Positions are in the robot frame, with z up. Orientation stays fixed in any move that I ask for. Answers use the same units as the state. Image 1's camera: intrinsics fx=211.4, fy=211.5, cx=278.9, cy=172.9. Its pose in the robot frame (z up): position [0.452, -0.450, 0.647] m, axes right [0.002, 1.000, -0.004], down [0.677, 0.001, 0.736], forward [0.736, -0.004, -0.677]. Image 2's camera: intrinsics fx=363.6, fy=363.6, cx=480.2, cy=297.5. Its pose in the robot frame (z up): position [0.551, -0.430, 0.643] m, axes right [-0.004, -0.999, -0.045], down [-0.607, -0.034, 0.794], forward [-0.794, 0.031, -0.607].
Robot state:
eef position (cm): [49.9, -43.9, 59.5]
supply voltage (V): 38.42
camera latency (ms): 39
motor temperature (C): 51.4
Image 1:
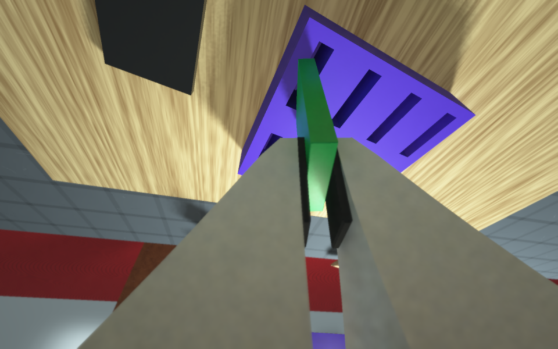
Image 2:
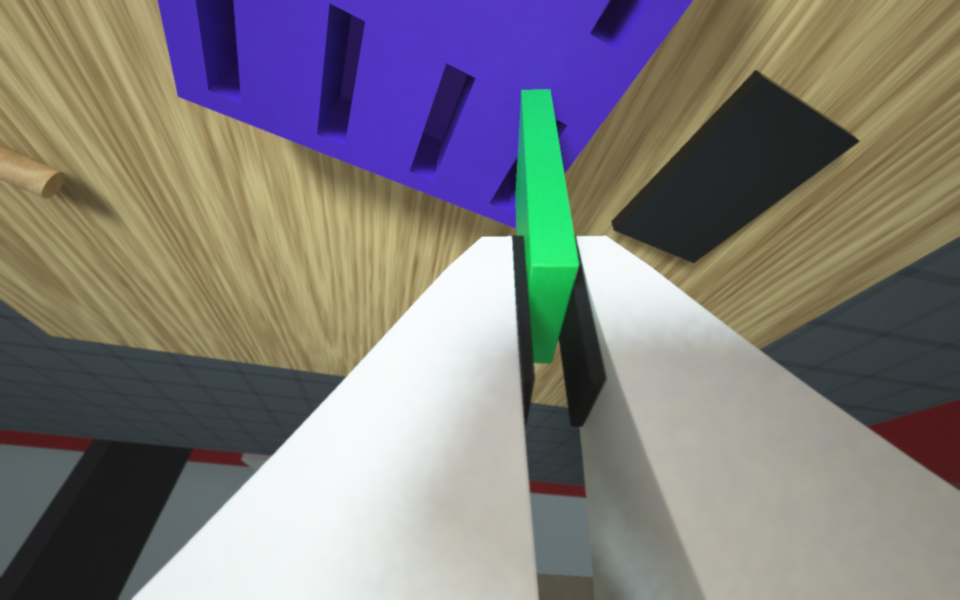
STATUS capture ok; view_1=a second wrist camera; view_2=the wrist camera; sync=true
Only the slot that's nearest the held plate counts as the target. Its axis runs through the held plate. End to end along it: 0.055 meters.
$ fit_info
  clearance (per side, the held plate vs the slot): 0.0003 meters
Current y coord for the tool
-43.9
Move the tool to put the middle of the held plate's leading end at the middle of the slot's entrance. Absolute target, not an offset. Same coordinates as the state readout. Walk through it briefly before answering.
Now at [49.9, -43.9, 59.5]
Move by [-0.6, 0.1, 0.0]
x: 49.9 - 0.6 = 49.3
y: -43.9 + 0.1 = -43.8
z: 59.5 + 0.0 = 59.5
Final answer: [49.3, -43.8, 59.5]
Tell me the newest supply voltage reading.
38.42 V
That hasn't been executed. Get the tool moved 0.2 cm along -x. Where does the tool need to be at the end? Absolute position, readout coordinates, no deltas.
[49.7, -43.9, 59.5]
